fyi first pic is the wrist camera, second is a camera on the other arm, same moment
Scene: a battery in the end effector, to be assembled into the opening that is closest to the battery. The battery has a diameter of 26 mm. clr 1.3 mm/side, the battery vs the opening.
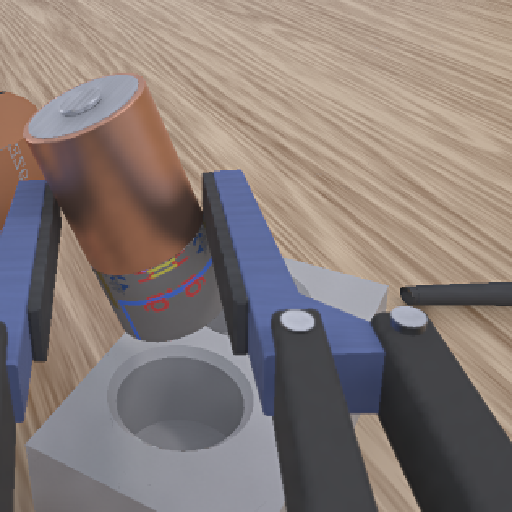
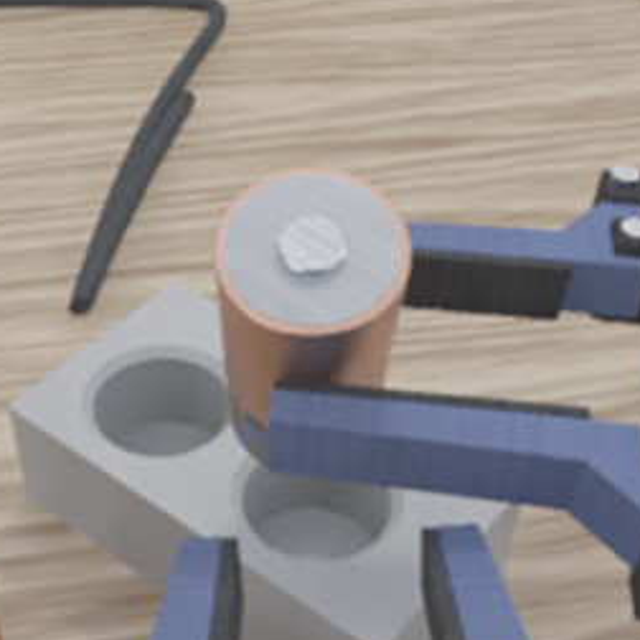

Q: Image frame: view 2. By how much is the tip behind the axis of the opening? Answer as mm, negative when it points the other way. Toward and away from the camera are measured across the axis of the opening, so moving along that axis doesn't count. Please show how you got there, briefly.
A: View 2: tip at (303, 406), opening at (317, 493)
View 1: tip at (175, 299), opening at (179, 393)
Let g be the gap along the axis, d the offset away from view 2's camera, and s the offset to the right in view 2
s ≈ -3.8 mm
In view 2 it looks 14.8 mm out along the axis: 0.64 g + 0.77 d + 0.01 s = 14.8
In view 1 it looks -0.2 mm across the axis (right is positive): 1.0 d + 0.09 s = -0.2
Solving: g = 23.0 mm, d = 0.1 mm
So: 0.1
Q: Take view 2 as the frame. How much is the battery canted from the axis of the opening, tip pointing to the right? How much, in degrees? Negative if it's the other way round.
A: 0
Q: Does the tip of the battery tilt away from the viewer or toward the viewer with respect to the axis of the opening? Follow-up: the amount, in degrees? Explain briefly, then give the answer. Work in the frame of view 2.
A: If it were straight, the battery would be seen about 44° from end-on
It's seen about 25° from end-on
Its top leans 44 - 25 = 19° toward the viewer, so its tip points away from the viewer
So: Away, 19 degrees
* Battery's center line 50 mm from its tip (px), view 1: (82, 104)
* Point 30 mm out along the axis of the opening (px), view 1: (175, 283)
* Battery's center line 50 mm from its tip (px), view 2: (311, 247)
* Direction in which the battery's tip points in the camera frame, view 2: [0.03, 0.38, 0.93]
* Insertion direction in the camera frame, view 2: [-0.01, 0.67, 0.75]
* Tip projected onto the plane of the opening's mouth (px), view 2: (297, 491)
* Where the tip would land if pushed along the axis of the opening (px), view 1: (177, 381)
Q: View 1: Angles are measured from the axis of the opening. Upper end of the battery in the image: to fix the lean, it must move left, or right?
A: right
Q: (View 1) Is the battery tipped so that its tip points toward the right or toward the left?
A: Its tip points toward the right.
